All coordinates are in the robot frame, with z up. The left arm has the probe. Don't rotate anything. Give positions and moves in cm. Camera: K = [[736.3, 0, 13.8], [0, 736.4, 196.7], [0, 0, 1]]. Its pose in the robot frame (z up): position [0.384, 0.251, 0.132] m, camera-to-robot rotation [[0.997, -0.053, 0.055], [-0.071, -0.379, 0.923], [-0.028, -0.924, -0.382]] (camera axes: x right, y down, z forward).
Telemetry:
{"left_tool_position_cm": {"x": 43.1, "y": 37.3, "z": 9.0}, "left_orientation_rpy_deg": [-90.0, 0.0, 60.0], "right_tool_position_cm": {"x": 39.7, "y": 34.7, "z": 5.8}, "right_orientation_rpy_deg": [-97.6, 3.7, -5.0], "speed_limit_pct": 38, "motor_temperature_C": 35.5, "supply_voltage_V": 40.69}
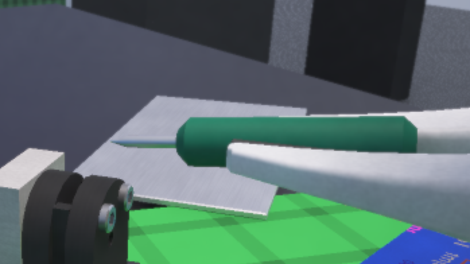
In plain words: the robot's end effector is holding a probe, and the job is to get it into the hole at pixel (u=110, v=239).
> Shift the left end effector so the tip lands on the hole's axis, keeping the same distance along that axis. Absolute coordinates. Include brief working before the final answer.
Now at {"x": 43.1, "y": 37.3, "z": 9.0}
Move by {"x": 0.1, "y": 0.2, "z": -2.2}
x: 43.1 + 0.1 = 43.2
y: 37.3 + 0.2 = 37.5
z: 9.0 - 2.2 = 6.8
=> {"x": 43.2, "y": 37.5, "z": 6.8}
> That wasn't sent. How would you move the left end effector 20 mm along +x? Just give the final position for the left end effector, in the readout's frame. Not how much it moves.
{"x": 45.1, "y": 37.3, "z": 9.0}
